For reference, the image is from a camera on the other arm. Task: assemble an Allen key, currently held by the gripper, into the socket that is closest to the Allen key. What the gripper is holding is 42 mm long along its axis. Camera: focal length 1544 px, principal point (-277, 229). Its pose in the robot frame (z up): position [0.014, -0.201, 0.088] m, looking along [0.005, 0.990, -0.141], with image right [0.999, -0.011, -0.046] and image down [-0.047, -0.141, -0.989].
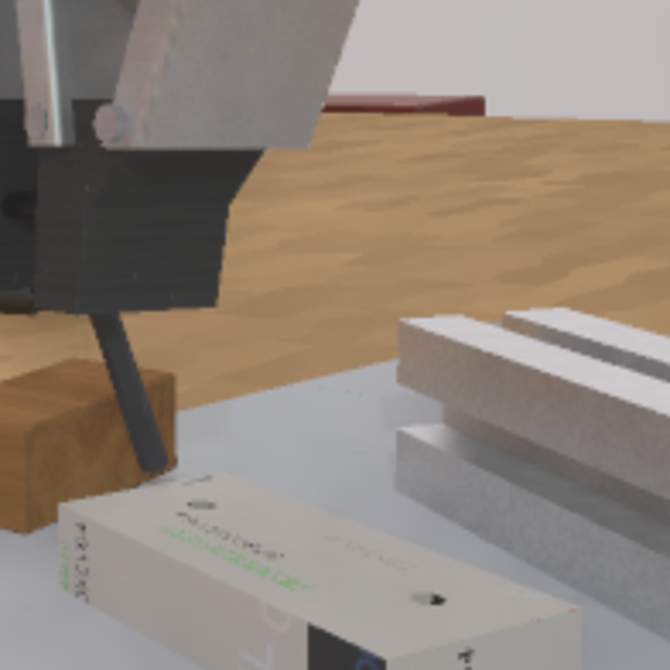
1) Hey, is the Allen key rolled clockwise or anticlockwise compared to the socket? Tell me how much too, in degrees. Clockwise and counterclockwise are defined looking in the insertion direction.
Hard to tell from this view: probably between 23° clockwise and 30° anticlockwise. A closer look or another angle would help.

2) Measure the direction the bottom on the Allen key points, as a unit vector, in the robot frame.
[0.30, 0.00, -0.95]

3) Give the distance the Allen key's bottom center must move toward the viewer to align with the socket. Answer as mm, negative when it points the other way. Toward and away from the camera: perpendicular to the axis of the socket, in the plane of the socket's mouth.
-8

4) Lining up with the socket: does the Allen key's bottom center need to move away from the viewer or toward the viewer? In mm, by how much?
8 mm away

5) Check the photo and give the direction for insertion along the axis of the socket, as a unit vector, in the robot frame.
[0.00, 0.00, -1.00]

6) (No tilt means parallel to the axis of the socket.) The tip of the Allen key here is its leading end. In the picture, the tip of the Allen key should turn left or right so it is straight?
left

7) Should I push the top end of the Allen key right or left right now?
Right

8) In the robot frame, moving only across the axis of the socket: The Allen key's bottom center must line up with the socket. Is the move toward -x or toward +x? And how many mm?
8 mm +x

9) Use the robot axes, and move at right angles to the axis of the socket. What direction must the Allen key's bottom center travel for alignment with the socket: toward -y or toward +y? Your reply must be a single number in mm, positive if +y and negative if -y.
5

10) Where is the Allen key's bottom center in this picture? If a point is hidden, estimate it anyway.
(155, 467)

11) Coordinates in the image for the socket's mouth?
(202, 505)

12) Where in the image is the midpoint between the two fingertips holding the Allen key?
(68, 295)

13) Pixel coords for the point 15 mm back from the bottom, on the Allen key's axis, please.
(122, 370)

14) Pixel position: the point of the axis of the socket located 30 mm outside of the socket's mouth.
(201, 302)

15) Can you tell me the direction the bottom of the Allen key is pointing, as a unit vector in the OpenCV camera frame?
[0.34, 0.93, 0.14]

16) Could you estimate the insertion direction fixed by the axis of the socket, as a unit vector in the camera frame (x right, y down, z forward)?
[0.05, 0.99, 0.14]

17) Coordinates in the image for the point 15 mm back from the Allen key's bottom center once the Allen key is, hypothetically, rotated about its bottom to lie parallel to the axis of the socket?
(154, 363)

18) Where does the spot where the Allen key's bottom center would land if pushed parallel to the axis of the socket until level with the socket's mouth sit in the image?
(155, 520)
